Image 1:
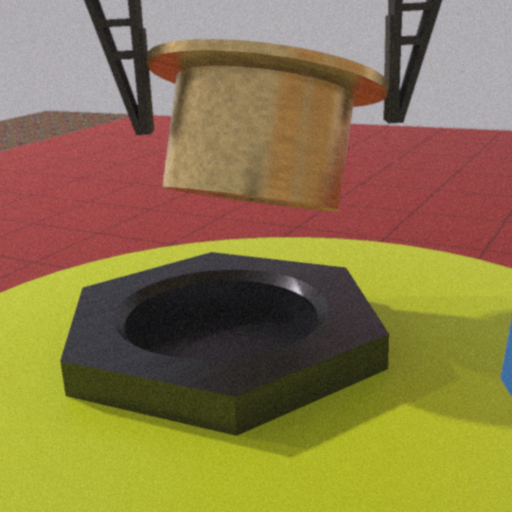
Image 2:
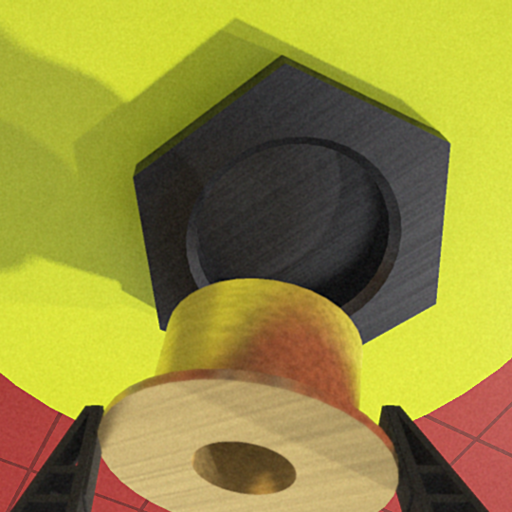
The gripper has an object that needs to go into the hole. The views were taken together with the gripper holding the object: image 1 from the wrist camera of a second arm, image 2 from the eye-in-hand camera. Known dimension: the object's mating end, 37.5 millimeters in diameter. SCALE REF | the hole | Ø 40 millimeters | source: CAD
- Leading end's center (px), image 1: (250, 199)
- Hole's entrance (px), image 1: (220, 308)
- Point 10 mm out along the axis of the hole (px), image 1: (217, 262)
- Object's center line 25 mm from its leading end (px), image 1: (266, 81)
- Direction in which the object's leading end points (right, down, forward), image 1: [-0.13, 0.99, 0.06]
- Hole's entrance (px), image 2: (293, 244)
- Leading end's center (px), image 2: (262, 348)
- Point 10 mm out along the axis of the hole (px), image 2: (298, 266)
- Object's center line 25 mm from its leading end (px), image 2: (244, 461)
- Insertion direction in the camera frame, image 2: [0.00, -0.57, 0.82]
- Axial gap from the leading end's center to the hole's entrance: 19.4 mm
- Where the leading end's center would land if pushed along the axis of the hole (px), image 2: (257, 298)
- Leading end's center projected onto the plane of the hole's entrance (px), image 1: (253, 283)

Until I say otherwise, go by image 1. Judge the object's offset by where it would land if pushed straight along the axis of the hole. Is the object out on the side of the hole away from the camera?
Yes

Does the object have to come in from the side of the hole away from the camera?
Yes

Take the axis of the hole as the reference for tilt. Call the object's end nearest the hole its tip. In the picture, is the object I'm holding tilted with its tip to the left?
Yes

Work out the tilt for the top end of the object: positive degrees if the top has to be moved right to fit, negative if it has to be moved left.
-11°

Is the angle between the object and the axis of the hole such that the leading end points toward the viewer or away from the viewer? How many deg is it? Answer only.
Toward, 17°

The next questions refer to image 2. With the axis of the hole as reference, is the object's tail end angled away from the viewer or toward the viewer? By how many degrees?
Away, 16°
